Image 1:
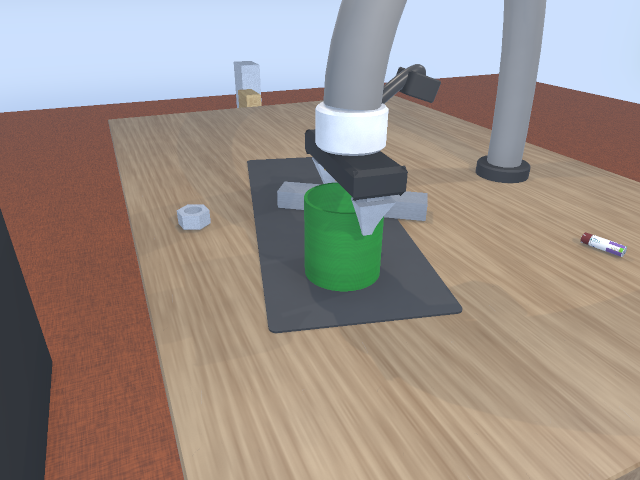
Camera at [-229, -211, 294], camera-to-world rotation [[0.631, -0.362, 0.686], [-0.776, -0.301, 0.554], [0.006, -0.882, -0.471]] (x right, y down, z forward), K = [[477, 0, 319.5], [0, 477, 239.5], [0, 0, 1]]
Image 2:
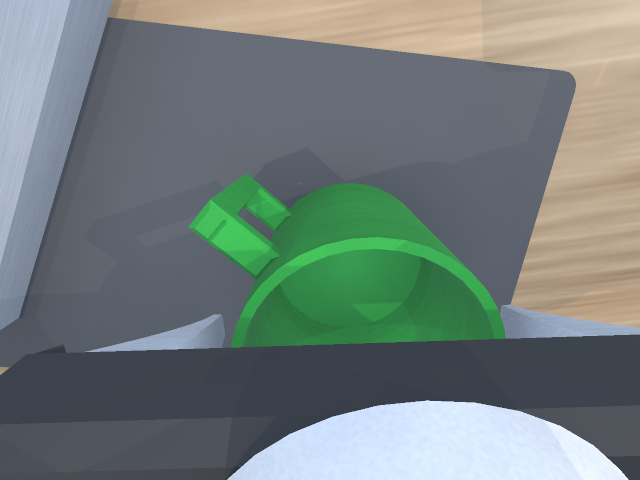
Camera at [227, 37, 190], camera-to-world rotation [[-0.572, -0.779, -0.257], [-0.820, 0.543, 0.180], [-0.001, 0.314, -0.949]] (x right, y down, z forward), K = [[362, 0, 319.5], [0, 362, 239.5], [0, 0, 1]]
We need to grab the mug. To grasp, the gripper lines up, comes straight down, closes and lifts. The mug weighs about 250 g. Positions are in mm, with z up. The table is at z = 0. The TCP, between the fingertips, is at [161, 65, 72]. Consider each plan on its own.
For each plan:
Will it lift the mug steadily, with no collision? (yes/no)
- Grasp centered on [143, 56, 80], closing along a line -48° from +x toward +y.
yes
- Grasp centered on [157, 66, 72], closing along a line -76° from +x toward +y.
yes
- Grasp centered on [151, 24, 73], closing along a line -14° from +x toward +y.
no
